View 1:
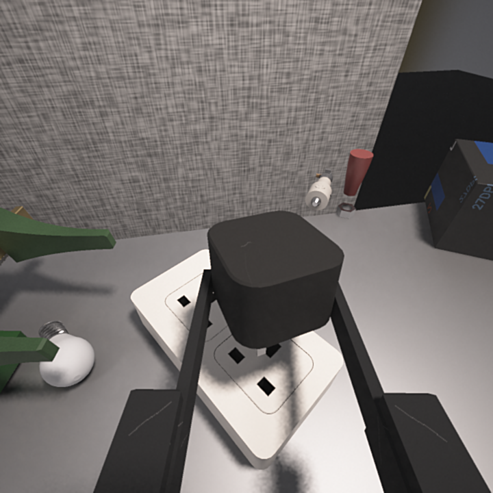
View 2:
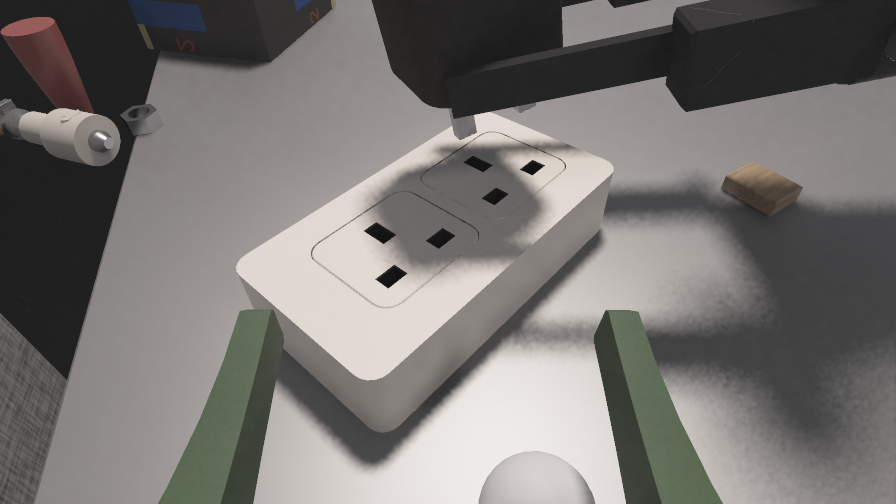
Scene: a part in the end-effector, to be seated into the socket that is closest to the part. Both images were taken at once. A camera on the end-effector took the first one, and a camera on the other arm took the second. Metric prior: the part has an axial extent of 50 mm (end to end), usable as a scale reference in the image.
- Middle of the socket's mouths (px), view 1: (263, 357)
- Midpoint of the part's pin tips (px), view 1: (266, 325)
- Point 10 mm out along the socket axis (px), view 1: (263, 349)
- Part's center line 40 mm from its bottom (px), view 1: (270, 260)
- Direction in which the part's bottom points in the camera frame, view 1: [0.02, 0.83, 0.56]
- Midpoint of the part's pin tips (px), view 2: (481, 109)
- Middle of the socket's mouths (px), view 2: (493, 171)
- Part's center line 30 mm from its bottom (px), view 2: (467, 20)
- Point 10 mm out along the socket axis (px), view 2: (494, 148)
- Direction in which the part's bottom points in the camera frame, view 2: [0.20, 0.68, 0.71]
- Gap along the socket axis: 2.51 cm
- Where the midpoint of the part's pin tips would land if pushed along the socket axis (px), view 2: (480, 170)
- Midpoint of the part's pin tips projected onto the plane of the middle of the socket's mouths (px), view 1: (264, 349)
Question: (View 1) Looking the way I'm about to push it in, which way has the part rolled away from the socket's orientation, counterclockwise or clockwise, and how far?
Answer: Clockwise, 22°.
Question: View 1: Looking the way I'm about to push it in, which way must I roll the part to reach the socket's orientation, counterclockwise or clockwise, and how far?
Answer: Counterclockwise, 22°.
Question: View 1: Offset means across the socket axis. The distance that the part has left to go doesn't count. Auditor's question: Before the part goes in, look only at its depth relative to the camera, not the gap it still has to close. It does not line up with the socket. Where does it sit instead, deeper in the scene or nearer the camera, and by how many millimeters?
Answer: Deeper in the scene, 4.8 mm
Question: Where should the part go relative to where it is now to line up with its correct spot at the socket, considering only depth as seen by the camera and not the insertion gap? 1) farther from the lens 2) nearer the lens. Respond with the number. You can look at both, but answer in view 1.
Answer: 2
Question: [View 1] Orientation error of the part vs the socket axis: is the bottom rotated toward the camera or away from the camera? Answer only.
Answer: Toward
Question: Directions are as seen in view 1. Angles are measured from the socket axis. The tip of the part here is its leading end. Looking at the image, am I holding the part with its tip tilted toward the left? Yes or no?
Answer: No
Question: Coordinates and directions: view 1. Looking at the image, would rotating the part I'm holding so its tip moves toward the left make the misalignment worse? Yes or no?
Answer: No
